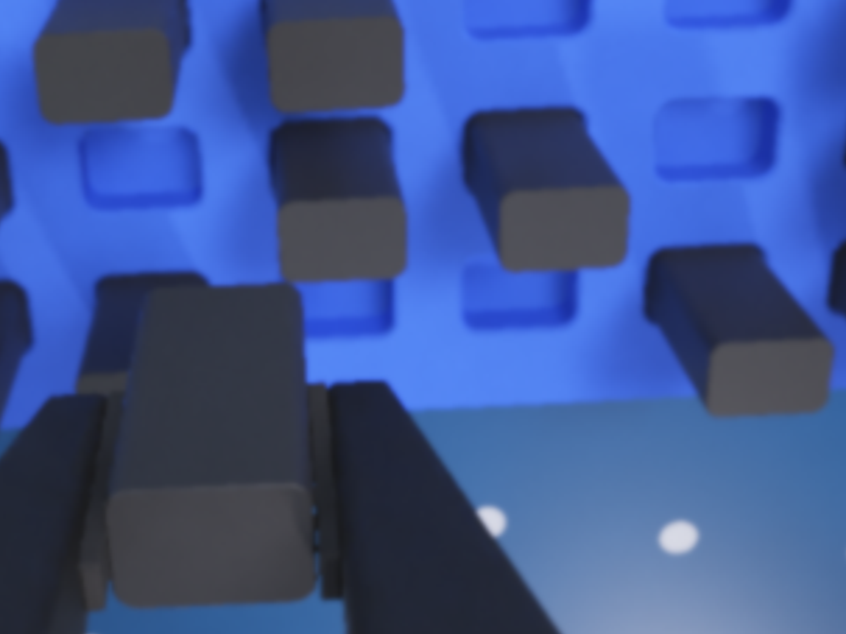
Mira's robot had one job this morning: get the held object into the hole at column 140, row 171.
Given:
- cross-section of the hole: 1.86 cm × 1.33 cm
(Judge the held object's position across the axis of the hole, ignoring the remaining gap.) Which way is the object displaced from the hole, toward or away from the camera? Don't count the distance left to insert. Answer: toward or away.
toward

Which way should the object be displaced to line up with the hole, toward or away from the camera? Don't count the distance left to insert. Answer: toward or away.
away

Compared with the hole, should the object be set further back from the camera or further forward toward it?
Further back

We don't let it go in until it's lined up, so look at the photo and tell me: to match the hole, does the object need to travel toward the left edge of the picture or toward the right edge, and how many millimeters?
Toward the left edge, 14 mm

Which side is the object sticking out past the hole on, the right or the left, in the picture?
right
